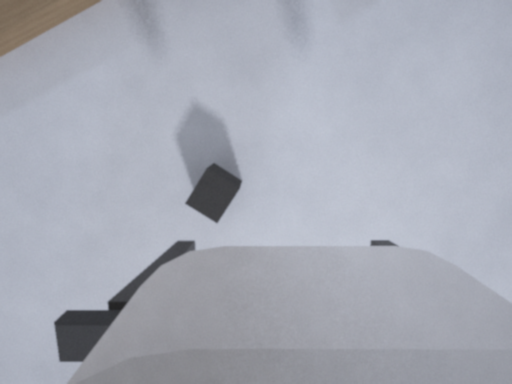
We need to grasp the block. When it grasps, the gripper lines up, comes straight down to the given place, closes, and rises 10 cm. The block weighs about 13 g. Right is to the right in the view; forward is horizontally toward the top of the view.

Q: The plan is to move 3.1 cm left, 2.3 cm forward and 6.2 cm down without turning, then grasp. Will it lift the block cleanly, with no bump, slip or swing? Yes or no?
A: No

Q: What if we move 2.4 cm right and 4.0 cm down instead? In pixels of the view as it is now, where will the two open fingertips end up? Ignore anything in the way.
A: (253, 220) and (388, 219)

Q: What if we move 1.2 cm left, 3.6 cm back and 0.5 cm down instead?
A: (174, 317) and (334, 317)
